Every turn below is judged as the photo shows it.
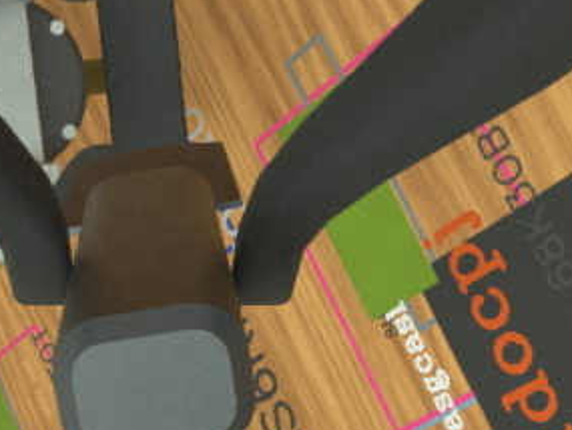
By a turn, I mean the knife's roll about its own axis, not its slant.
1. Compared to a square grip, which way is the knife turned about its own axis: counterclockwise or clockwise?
Counterclockwise
